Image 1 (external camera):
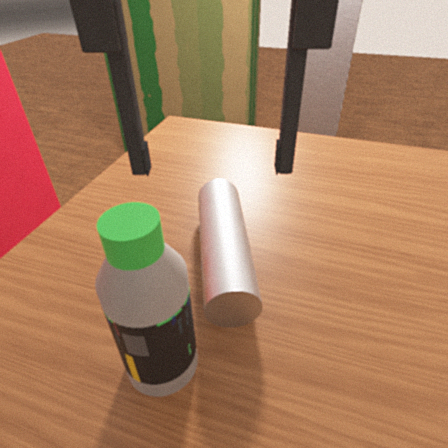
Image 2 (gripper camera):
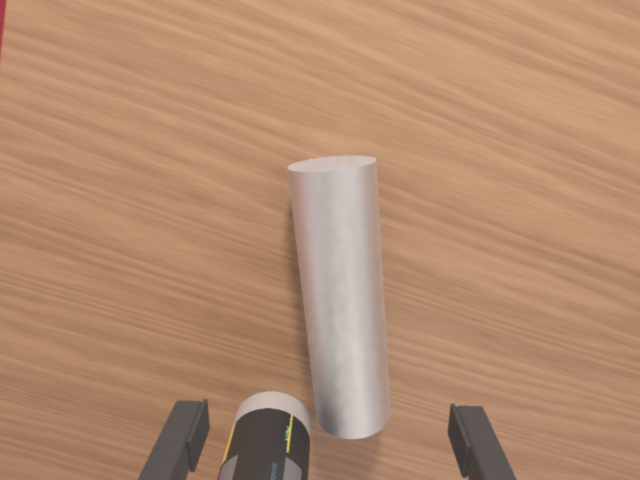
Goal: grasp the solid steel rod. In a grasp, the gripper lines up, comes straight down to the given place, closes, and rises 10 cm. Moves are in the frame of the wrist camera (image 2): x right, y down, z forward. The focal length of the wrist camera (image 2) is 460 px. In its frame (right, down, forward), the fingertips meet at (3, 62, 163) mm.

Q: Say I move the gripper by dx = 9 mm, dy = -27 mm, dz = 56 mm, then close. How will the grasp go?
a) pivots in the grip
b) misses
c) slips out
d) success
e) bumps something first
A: c

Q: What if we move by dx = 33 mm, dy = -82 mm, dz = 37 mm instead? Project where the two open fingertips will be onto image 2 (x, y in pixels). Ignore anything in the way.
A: (305, 194) and (501, 196)

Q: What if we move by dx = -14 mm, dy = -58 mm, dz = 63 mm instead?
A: (211, 247) and (383, 249)

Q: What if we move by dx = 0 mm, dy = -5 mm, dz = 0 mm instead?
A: (208, 398) and (448, 403)

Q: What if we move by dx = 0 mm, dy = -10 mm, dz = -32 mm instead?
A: (181, 420) and (480, 425)

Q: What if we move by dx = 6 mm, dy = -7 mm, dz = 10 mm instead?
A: (231, 386) and (457, 390)

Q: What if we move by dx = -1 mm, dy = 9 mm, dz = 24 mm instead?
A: (220, 413) and (428, 417)

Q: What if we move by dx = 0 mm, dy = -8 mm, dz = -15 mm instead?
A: (197, 407) and (461, 412)

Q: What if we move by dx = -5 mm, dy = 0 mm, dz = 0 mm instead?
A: (194, 413) and (434, 417)
